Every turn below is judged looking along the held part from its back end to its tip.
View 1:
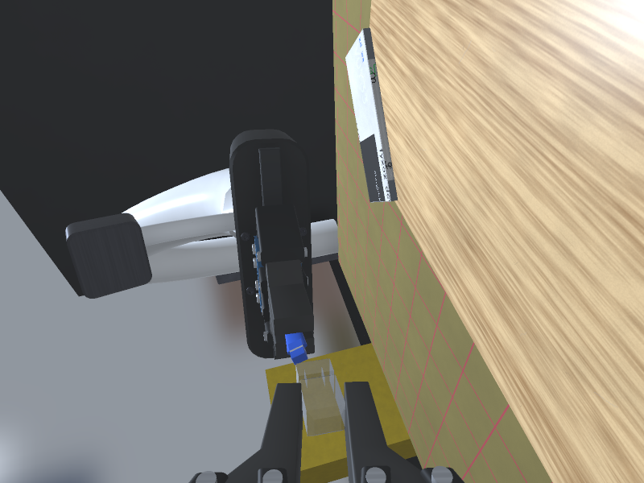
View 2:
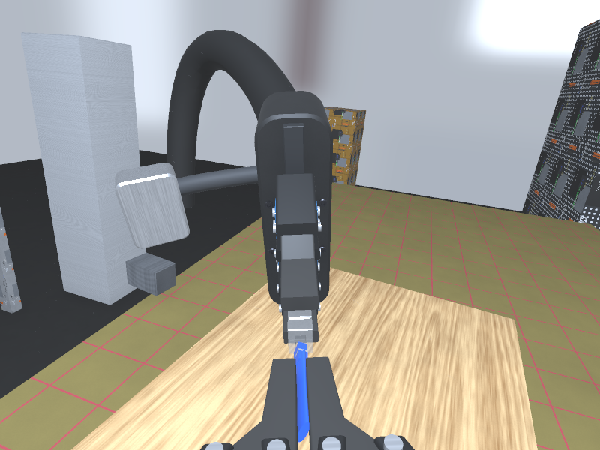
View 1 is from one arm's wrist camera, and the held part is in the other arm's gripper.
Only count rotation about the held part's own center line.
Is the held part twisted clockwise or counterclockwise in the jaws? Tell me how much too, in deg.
clockwise, 21 degrees
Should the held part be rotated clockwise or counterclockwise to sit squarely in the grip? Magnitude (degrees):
counterclockwise, 21 degrees
